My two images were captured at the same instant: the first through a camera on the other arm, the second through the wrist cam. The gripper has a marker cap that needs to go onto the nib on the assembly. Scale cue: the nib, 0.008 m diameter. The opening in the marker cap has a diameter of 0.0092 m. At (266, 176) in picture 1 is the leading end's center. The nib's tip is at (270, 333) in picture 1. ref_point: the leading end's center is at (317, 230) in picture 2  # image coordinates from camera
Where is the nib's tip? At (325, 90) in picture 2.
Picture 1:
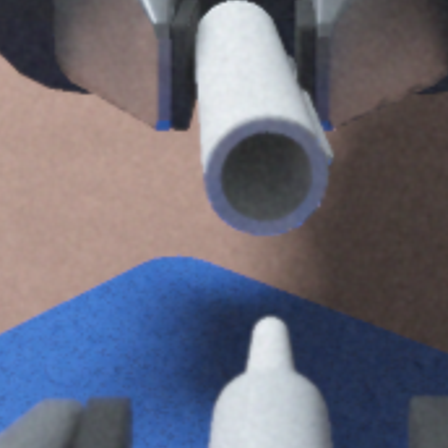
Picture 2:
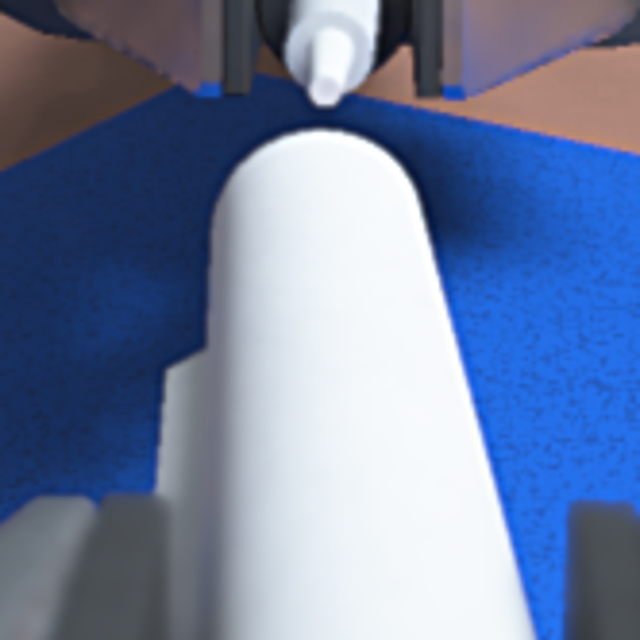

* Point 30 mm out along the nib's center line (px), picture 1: (270, 166)
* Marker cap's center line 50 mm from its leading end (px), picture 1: (237, 46)
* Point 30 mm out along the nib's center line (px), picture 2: (307, 256)
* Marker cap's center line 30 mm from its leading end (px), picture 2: (353, 557)
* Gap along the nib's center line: 26.9 mm
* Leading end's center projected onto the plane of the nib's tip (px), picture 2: (330, 87)
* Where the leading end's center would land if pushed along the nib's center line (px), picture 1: (265, 330)
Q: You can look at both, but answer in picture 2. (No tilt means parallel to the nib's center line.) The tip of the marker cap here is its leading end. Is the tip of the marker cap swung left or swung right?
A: It's swung left.
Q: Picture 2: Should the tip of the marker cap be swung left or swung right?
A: It should be swung right.
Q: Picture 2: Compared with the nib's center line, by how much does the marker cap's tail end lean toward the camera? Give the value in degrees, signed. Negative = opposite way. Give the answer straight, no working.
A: -1
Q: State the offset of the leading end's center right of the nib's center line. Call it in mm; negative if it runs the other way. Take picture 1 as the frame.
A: -0.4
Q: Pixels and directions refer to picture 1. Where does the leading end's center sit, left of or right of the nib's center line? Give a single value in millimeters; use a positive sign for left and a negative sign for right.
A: 0.4
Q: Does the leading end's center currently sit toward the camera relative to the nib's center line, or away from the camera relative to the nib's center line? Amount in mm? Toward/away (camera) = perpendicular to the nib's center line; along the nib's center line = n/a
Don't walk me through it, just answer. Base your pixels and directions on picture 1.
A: Toward, 0.2 mm
